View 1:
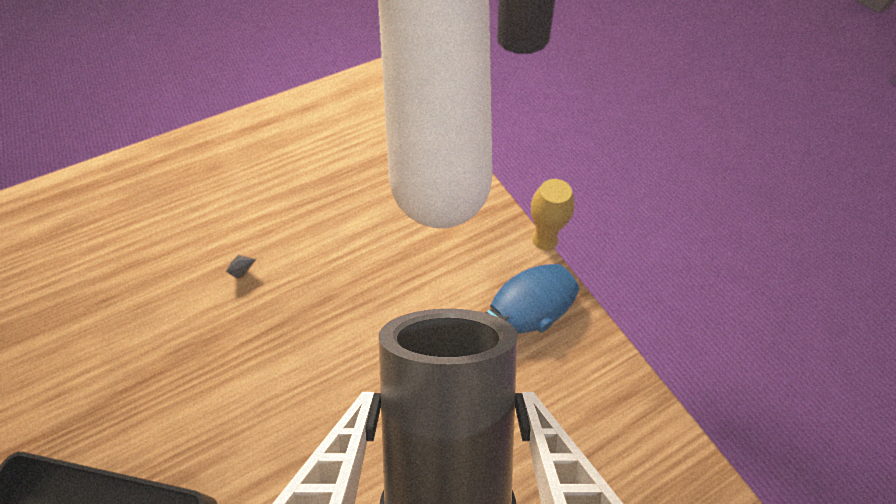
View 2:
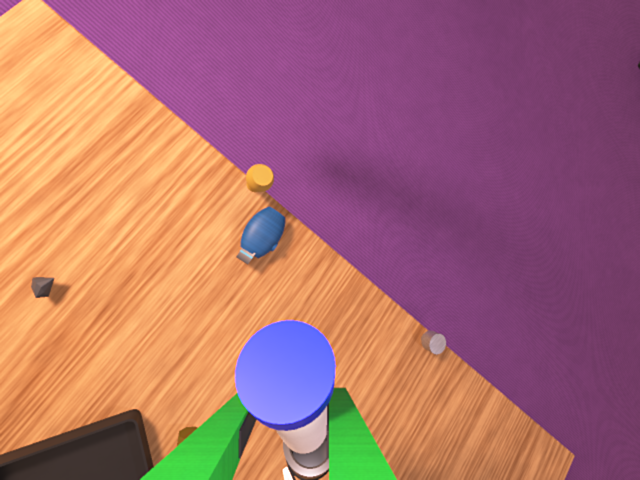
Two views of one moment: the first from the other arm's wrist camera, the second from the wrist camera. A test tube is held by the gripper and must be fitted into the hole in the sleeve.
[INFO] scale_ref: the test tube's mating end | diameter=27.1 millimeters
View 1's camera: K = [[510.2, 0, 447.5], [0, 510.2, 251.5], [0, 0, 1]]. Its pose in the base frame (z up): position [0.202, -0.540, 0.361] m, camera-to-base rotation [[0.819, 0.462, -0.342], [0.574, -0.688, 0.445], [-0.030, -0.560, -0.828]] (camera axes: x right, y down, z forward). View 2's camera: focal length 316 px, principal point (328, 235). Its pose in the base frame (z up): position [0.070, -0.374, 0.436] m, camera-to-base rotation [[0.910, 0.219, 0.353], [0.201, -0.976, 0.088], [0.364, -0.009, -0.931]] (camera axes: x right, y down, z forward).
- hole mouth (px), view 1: (447, 332)
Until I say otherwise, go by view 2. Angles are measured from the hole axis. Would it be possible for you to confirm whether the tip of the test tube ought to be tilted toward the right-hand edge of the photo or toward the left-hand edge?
It ought to be tilted toward the left-hand edge.
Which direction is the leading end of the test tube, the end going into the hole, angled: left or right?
right
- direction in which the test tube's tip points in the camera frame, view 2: [0.00, 0.65, 0.76]
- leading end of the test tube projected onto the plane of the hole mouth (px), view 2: (305, 435)
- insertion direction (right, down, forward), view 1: [0.00, 0.97, 0.24]
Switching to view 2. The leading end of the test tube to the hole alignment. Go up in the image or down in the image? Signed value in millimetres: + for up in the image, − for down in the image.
-3.2
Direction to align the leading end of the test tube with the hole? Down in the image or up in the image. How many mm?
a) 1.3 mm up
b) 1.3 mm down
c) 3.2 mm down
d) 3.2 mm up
c
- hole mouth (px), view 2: (311, 441)
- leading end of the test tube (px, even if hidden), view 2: (305, 429)
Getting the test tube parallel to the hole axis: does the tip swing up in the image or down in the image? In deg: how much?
1.0 degrees up
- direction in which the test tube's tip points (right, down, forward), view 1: [0.04, 0.98, 0.20]
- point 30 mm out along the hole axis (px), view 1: (447, 224)
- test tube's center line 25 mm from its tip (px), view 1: (438, 131)
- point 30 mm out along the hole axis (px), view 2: (311, 434)
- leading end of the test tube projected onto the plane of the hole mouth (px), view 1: (442, 326)
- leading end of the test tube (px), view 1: (442, 226)
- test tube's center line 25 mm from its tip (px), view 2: (303, 421)
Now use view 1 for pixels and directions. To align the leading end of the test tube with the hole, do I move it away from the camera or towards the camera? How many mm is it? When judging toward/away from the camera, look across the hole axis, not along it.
4.6 mm towards
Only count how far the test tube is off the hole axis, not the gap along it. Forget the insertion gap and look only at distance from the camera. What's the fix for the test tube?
Move it toward the camera.
